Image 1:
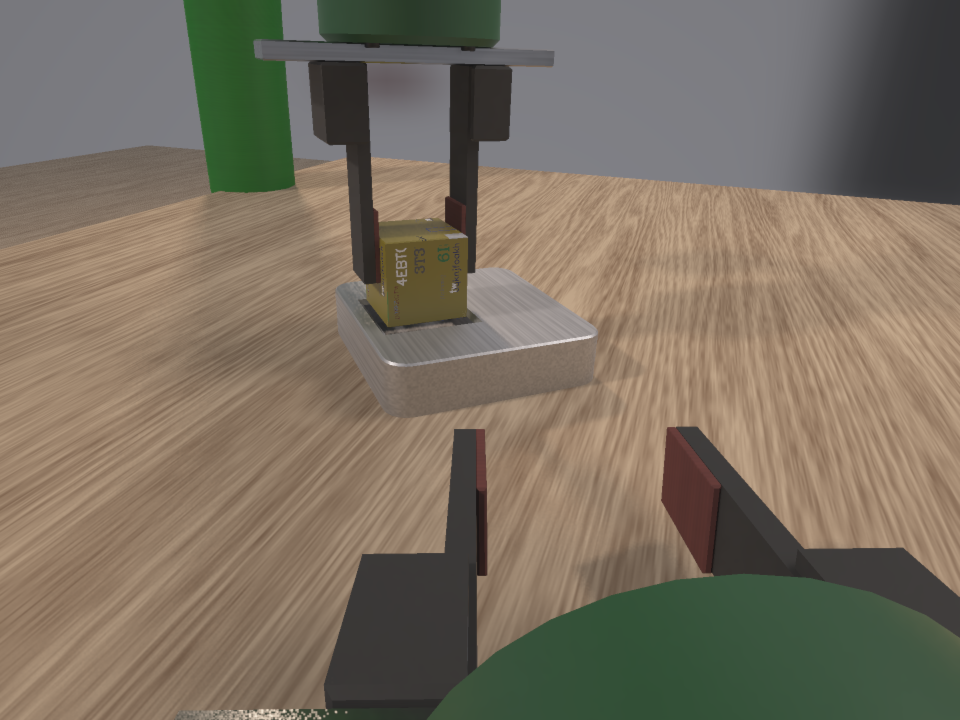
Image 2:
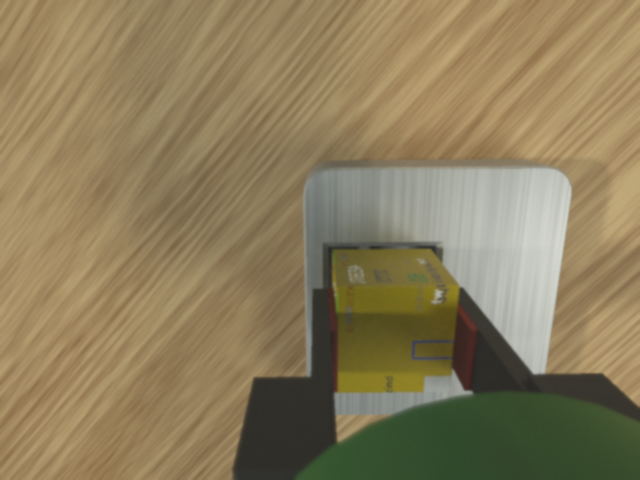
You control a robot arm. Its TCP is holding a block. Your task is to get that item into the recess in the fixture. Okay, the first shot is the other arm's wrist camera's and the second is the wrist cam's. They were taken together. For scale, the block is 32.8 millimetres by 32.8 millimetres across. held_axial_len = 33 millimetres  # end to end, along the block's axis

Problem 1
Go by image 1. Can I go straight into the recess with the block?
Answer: Yes. It's lined up and straight, so guide it straight in.
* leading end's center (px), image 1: [415, 308]
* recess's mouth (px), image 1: [418, 310]
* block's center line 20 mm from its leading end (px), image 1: [414, 262]
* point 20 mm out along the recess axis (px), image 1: [417, 263]
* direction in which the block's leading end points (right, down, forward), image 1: [-0.03, 0.90, 0.43]
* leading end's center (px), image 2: [379, 294]
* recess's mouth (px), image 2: [381, 298]
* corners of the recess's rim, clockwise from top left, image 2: [328, 248], [437, 247], [431, 345], [328, 346]
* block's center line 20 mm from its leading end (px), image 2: [388, 320]
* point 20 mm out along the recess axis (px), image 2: [390, 324]
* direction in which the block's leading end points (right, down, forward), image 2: [-0.01, -0.28, 0.96]
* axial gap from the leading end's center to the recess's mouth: 0.2 mm
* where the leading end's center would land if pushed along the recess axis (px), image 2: [379, 294]
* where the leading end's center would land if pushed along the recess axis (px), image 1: [415, 309]
